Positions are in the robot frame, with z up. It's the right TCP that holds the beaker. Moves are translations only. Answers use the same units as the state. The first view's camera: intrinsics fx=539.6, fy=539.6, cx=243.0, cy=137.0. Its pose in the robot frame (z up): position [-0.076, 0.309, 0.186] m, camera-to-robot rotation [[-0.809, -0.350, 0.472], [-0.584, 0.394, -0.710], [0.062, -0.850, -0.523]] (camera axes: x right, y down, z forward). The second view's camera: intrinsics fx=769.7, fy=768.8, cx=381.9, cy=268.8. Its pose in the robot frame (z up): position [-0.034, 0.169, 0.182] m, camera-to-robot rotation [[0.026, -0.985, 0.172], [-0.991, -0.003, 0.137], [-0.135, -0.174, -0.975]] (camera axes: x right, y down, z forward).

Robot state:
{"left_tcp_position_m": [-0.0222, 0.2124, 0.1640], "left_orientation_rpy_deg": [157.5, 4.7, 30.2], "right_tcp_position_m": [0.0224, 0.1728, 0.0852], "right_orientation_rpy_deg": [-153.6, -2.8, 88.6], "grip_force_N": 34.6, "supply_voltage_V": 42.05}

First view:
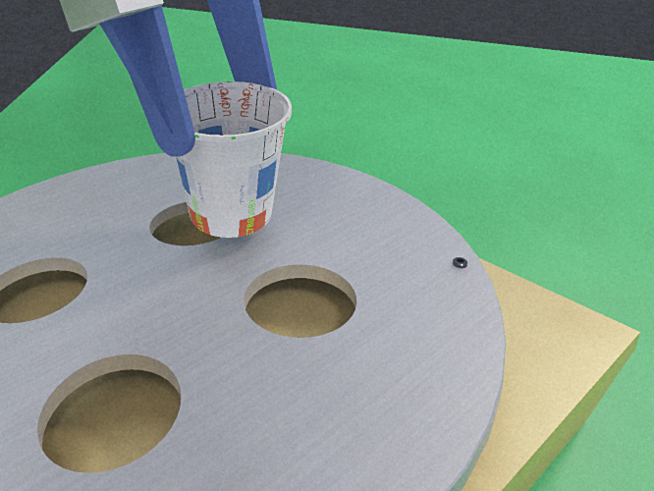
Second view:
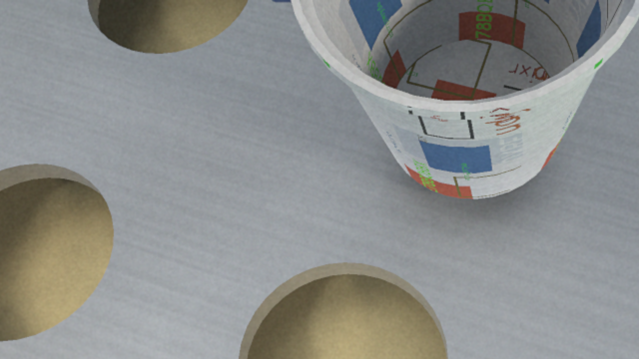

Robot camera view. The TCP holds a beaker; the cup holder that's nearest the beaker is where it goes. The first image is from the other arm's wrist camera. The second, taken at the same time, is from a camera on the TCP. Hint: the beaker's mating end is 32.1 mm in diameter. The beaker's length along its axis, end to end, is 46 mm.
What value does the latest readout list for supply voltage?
42.05 V
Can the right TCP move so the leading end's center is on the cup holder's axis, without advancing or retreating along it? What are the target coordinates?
[0.0409, 0.1751, 0.0814]
